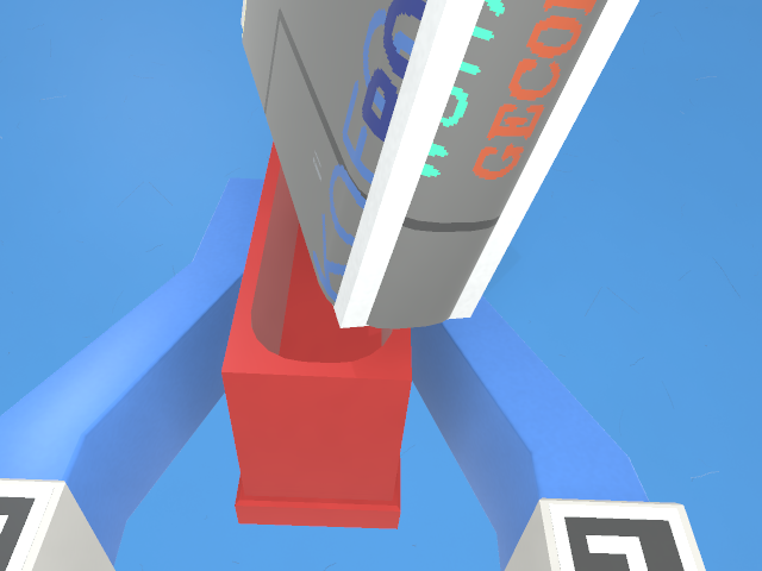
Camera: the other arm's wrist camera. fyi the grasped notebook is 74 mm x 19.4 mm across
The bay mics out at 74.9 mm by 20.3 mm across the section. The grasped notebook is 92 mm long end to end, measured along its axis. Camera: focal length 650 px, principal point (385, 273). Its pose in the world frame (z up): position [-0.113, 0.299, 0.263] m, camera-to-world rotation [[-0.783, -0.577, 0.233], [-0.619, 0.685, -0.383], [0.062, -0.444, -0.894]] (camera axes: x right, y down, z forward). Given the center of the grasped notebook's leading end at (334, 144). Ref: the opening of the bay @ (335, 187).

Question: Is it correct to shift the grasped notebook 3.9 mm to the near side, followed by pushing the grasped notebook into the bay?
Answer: No. That move goes the wrong way. Swing the grasped notebook's back end 10.8 deg left, pivoting on its leading end. Turn it 18.2 deg clockwise, as seen from its back end. Move the grasped notebook 3.9 mm to the far side. Then slide it straight in.

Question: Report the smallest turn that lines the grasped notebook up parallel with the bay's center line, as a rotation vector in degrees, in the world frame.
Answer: [-7, 8, 3]

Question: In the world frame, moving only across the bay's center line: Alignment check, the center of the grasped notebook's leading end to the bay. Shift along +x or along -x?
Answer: +x

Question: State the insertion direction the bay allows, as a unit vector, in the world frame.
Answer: [-0.19, 0.25, -0.95]

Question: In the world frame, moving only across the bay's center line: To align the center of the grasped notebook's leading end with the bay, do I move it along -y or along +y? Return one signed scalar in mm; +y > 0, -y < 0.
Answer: -3.0
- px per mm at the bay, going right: 5.8
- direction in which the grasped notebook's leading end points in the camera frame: [-0.25, 0.69, 0.68]
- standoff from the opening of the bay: 11.6 mm
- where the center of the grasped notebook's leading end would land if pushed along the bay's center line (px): (333, 202)
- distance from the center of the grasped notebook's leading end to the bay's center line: 3.9 mm
